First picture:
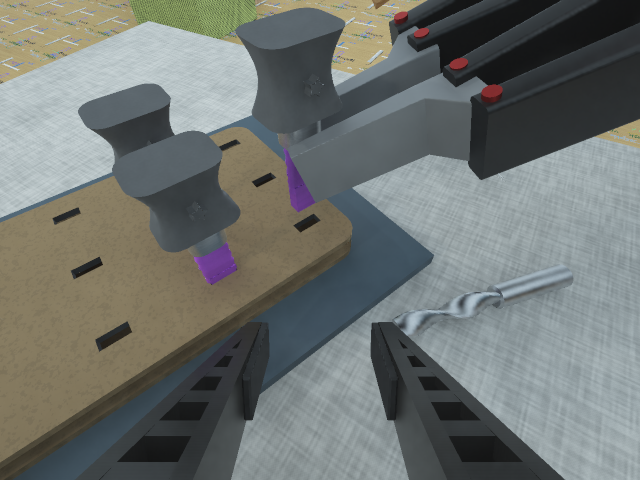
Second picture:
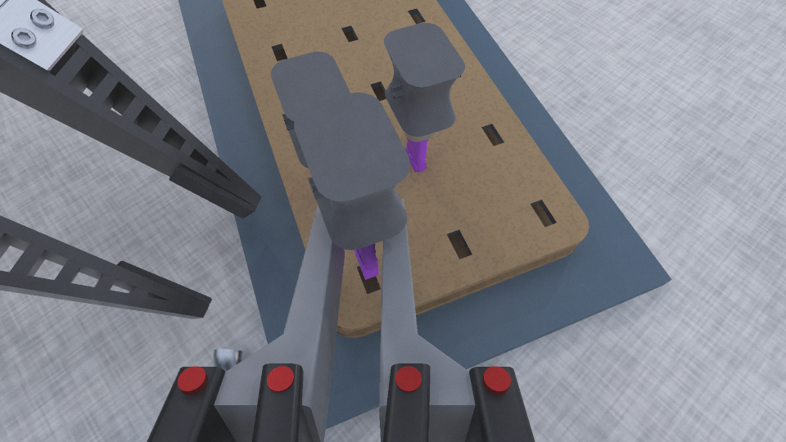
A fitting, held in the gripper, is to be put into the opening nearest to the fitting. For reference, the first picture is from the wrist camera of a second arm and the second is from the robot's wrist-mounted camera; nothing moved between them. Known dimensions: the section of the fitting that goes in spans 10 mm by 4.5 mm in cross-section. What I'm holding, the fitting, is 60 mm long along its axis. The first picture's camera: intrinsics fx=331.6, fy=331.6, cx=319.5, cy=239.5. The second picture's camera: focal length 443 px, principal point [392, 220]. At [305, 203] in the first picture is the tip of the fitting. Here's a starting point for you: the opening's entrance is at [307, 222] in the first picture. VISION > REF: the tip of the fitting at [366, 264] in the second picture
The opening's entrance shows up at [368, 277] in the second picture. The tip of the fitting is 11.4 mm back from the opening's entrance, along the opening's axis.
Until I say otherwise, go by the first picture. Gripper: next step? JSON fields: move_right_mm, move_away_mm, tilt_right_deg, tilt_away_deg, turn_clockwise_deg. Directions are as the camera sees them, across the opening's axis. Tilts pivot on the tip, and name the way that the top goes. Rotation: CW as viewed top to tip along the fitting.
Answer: {"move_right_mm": 0.1, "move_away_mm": 0.2, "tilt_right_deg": 0, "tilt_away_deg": 0, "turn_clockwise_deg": 0}
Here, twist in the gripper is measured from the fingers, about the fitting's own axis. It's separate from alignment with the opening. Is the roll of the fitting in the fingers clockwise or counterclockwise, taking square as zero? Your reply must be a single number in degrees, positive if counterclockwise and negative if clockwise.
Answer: +21.7
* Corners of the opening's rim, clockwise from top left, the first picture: [293, 225], [313, 213], [320, 220], [300, 232]
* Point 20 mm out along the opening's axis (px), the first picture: [304, 186]
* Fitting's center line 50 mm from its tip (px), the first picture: [294, 70]
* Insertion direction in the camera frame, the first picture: [0.02, 0.62, 0.79]
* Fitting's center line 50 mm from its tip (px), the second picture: [354, 173]
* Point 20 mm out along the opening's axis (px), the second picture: [365, 253]
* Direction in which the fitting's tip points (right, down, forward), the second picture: [0.00, 0.48, 0.88]
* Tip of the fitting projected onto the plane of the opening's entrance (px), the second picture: [368, 277]
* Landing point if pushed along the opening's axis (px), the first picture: [306, 223]
